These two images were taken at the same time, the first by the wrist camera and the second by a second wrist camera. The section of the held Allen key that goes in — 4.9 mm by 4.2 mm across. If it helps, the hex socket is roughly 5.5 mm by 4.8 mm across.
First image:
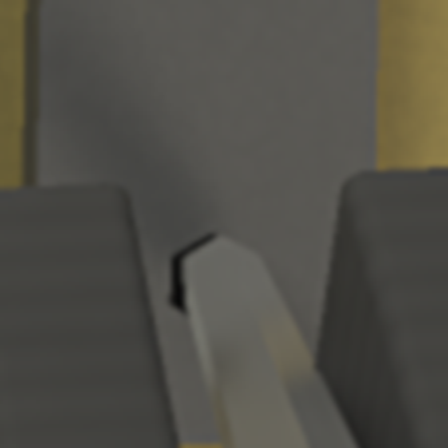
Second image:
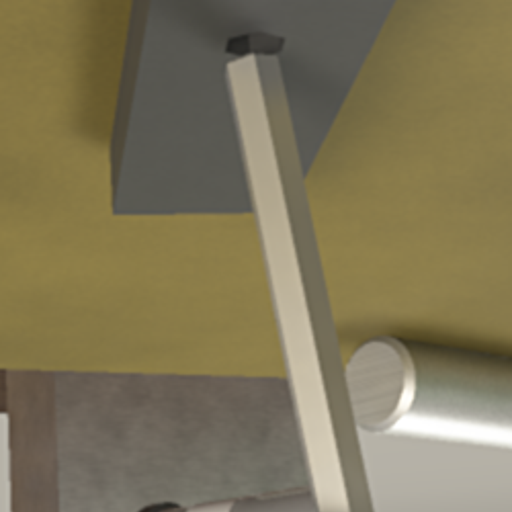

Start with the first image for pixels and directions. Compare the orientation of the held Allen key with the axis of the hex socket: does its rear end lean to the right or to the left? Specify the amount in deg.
left, 8°

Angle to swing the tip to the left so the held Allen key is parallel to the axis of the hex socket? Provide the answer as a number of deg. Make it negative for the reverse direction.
8

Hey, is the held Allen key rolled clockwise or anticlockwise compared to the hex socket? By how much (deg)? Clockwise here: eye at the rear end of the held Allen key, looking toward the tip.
anticlockwise, 3°

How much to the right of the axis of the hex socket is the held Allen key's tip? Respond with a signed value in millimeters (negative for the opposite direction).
0.4

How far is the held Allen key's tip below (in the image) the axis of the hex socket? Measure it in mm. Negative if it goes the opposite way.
-0.4

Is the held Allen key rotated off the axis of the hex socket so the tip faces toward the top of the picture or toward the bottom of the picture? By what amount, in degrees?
0°

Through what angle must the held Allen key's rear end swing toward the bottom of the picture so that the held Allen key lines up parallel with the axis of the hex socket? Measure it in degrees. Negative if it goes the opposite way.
0
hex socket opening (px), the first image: [211, 281]
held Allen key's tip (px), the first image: [222, 277]
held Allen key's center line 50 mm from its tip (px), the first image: [272, 414]
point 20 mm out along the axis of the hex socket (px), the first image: [281, 327]
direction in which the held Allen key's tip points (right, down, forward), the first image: [0.06, -0.02, 1.00]
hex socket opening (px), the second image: [254, 45]
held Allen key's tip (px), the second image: [250, 62]
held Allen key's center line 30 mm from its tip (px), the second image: [323, 411]
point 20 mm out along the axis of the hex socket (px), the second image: [269, 277]
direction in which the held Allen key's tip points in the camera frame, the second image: [-0.19, -0.97, 0.16]
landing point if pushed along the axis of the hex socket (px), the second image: [249, 47]
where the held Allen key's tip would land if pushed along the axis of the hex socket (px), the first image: [218, 274]
